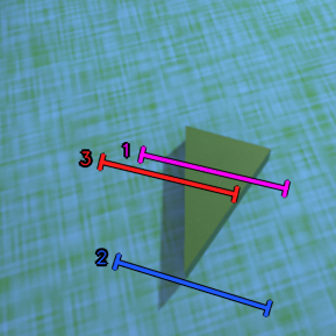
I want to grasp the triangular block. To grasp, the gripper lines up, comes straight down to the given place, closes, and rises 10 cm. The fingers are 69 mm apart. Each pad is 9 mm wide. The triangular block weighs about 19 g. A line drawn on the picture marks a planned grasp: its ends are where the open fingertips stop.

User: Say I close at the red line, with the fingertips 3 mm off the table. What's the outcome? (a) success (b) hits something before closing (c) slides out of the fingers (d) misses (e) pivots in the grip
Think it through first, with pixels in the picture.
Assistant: Open fingertips: (101, 161) and (235, 194)
Way in: a finger hits the triangular block at (238, 195).
Answer: b
